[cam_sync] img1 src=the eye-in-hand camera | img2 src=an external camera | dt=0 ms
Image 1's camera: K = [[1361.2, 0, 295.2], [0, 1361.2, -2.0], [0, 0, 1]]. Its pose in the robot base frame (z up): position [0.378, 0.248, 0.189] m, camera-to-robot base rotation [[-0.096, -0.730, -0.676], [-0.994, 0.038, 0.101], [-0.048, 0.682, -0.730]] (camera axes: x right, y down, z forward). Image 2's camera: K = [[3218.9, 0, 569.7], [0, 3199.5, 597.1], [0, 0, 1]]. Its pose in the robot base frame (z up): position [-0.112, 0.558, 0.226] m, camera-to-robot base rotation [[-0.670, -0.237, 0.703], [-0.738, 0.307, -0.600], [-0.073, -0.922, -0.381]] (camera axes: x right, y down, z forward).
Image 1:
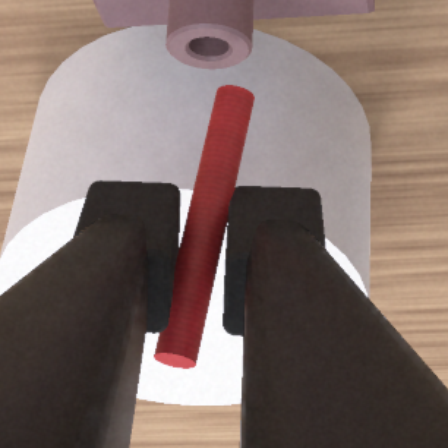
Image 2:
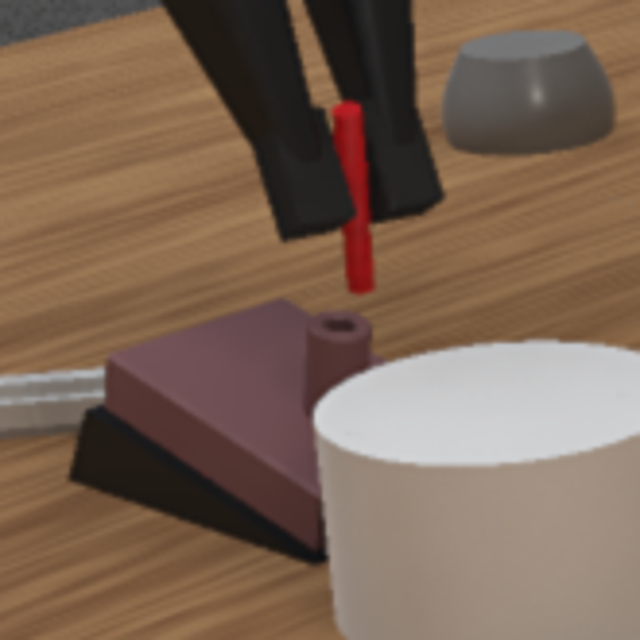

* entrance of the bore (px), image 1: (208, 49)
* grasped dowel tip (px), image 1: (235, 94)
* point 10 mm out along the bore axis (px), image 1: (204, 126)
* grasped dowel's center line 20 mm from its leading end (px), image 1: (197, 259)
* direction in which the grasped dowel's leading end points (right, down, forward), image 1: [0.17, -0.83, 0.53]
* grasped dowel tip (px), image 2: (361, 286)
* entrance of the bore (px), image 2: (340, 324)
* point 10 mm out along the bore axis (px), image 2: (343, 266)
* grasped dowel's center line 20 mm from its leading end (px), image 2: (351, 173)
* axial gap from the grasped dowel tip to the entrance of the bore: 5.8 mm
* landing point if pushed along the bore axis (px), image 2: (358, 320)
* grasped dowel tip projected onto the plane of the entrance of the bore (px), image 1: (237, 50)
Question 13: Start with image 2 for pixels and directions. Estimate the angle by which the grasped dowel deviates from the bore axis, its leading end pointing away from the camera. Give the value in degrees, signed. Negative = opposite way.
5
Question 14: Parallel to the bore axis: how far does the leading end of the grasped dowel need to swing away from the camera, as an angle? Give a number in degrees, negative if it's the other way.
-5
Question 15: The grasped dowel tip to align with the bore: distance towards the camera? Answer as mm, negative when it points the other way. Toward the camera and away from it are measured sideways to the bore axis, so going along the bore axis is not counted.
1.7
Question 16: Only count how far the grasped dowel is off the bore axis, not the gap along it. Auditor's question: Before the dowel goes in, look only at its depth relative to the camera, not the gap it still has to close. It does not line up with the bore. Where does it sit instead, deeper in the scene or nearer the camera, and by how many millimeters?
Deeper in the scene, 1.7 mm
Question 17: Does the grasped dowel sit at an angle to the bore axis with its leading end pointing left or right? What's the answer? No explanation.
right
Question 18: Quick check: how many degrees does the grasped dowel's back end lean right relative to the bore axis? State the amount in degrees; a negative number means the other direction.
-7
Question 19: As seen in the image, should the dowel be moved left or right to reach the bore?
Left
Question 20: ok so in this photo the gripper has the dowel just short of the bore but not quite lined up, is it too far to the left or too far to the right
too far to the right
